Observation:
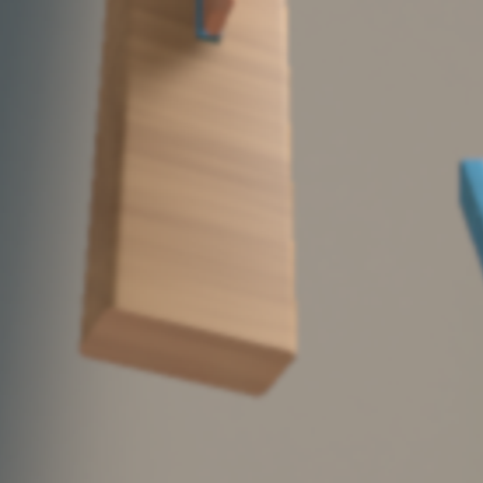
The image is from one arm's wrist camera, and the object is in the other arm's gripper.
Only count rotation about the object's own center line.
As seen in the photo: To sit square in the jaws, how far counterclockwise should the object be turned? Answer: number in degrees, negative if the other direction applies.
5
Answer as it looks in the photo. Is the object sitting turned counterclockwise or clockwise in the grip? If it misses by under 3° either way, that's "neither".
Clockwise
